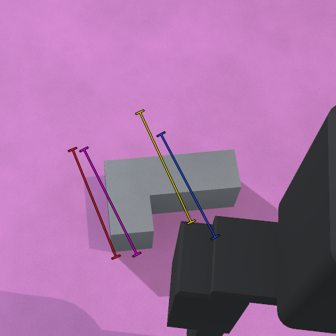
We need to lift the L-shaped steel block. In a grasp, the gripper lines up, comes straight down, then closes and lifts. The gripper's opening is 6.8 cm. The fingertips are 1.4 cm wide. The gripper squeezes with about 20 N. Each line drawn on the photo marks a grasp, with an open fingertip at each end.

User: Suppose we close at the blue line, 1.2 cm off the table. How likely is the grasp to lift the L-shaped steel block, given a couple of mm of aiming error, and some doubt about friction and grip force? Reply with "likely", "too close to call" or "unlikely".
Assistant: likely
